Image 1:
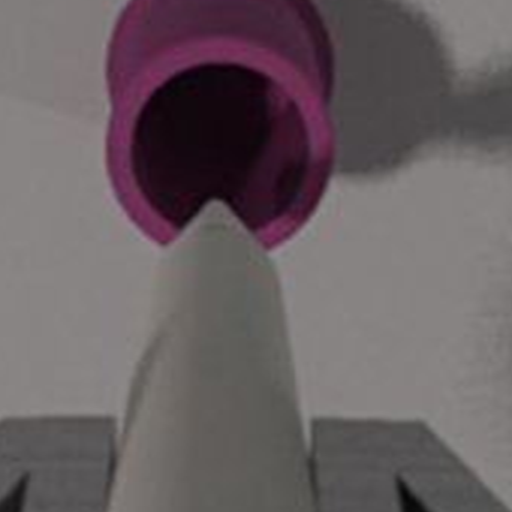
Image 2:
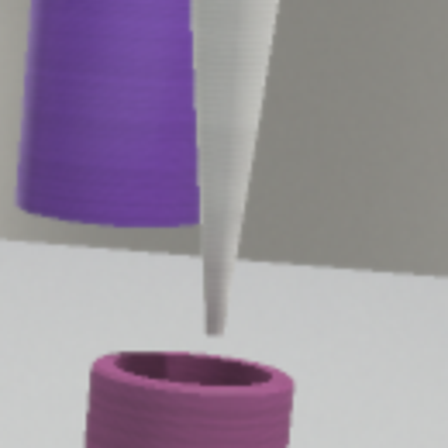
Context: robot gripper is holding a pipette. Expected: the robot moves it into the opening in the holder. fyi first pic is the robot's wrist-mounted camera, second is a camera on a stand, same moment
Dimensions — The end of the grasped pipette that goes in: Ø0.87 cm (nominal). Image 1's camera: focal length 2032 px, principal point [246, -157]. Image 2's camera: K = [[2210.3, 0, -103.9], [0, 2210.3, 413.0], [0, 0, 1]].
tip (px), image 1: [216, 210]
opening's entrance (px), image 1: [219, 150]
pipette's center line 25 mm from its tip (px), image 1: [215, 264]
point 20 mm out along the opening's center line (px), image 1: [219, 211]
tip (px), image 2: [214, 334]
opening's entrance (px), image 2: [192, 369]
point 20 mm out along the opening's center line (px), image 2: [212, 162]
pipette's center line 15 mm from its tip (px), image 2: [223, 183]
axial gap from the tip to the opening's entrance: 3.0 mm
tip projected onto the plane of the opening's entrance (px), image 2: [211, 363]
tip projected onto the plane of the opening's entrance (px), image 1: [216, 201]
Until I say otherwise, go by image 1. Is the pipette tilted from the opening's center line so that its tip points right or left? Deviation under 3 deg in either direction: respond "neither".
neither
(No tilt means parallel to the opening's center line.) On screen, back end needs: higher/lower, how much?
Lower, 6°
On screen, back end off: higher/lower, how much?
Higher, 6°
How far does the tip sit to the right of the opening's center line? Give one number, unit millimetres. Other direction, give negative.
-0.3
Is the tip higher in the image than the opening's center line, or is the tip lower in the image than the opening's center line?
lower
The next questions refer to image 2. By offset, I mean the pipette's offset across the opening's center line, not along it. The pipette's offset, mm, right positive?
1.8 mm
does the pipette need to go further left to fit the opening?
yes
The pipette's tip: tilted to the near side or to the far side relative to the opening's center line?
far side
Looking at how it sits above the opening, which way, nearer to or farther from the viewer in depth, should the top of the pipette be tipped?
Away from the viewer
